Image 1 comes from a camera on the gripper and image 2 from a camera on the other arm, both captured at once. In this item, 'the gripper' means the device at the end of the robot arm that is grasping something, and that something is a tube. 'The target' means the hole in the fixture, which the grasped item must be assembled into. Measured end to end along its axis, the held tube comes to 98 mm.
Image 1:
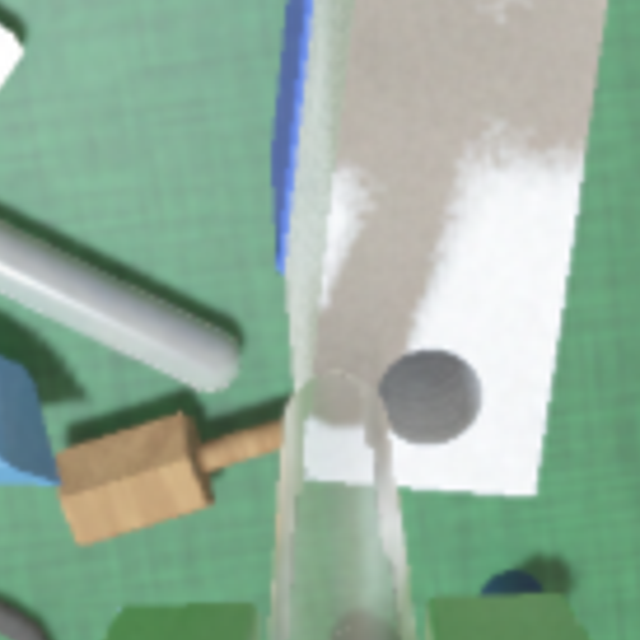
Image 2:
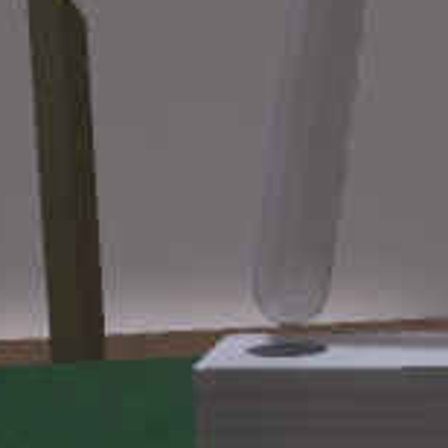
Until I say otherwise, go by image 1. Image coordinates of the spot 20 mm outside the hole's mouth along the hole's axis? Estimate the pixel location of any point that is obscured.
[451, 485]
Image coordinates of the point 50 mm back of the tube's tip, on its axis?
[340, 589]
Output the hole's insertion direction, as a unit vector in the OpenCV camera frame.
[-0.04, -0.25, 0.97]
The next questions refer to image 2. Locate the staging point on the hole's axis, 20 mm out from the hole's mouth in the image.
[282, 210]
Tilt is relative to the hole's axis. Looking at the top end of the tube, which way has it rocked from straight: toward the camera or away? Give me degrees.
Away from the camera, 2°
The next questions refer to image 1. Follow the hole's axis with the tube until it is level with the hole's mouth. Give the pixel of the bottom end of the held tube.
[334, 402]
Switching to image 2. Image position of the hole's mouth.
[287, 349]
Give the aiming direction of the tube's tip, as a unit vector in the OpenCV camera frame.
[-0.12, 0.98, 0.14]
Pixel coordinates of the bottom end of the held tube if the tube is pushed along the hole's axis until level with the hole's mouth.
[286, 337]
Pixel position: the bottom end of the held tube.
[286, 324]
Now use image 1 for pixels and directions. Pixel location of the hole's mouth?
[430, 397]
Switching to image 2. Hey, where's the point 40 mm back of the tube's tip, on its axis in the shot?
[321, 56]
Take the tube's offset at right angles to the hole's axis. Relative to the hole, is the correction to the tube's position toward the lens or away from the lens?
Toward the lens
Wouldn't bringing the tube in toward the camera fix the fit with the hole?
Yes
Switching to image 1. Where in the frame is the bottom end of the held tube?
[335, 410]
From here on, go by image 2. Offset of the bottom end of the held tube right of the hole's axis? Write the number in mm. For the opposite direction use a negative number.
-0.1
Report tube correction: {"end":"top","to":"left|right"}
{"end":"top","to":"left"}
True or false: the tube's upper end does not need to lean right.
true
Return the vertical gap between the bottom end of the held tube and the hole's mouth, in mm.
1.9 mm
